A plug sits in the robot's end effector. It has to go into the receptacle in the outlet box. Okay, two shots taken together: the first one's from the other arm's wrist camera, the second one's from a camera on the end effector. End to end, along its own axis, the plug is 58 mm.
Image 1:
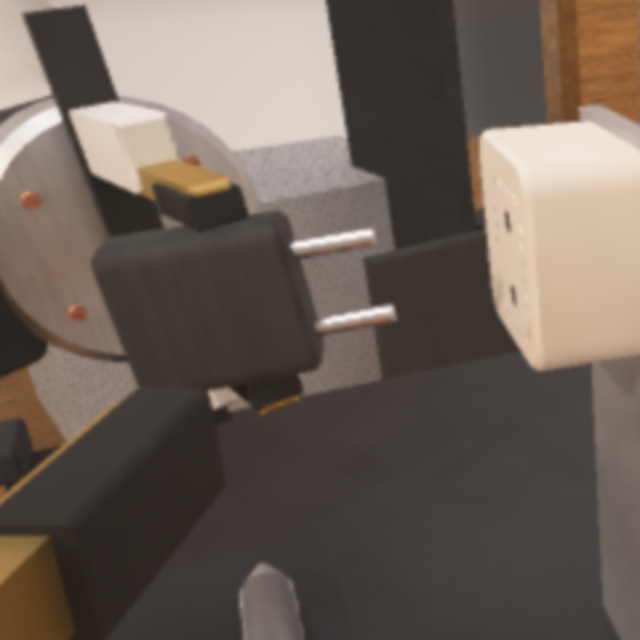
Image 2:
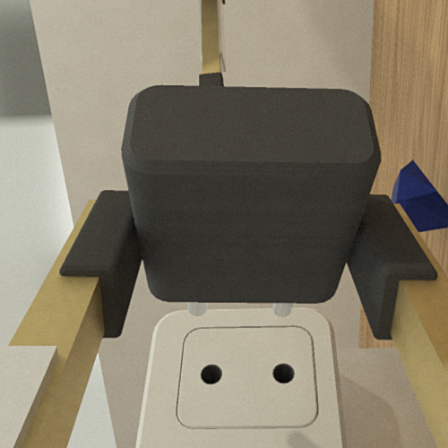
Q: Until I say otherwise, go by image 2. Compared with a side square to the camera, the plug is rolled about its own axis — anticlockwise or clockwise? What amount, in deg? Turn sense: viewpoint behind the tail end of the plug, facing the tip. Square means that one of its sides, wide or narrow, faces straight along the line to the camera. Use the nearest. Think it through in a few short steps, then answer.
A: Across its tip, its midline runs from [188, 308] to [291, 309]
Square to the camera, that would run from [188, 305] to [291, 312]
So it's rolled about 4° anticlockwise
Final answer: 4 degrees anticlockwise
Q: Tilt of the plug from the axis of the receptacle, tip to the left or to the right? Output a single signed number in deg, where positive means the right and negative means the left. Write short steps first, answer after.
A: Tip at [239, 308]
50 mm back along its center line: [249, 160]
If it were straight, that would be at [220, 133]
The difference has a component of 25.5 px to the right
At about 6.32 px/mm, that's 25.5 / 6.32 = 4.0 mm
Its tail end leans asin(4.0 / 50) = 5° that way, so its tip points to the left
Final answer: -5
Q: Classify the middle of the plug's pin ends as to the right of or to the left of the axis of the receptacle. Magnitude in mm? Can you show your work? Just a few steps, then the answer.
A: Tip at [239, 308], receptacle at [247, 373]
Gap along the axis ≈ 30.0 mm
Pushed straight in, it lands at [247, 374]
Its miss has a component of 0.1 px to the left
Scale that way ≈ 3.81 px/mm
Offset = 0.1 / 3.81 = 0.0 mm
Final answer: 0.0 mm
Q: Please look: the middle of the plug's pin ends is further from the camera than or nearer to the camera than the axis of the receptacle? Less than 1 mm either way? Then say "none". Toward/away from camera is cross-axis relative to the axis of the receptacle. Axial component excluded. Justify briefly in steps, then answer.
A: Image 2: tip at [239, 308], receptacle at [247, 373]
Image 1: tip at [385, 275], receptacle at [510, 259]
Let g be the gap along the axis, d the offset away from image 2's camera, and s the offset to the right in image 2
s ≈ 0.0 mm
In image 2 it looks 14.0 mm out along the axis: 0.47 g + 0.88 d = 14.0
In image 1 it looks 29.5 mm out along the axis: 0.98 g - 0.19 d + 0.04 s = 29.5
Solving: g = 30.1 mm, d = -0.2 mm
Final answer: none
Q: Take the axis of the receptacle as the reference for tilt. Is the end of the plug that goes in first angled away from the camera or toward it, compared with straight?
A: away
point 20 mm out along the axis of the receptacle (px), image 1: [428, 270]
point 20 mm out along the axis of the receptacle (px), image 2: [242, 332]
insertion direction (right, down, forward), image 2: [0.06, 0.71, 0.70]
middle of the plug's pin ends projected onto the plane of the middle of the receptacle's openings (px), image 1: [510, 259]
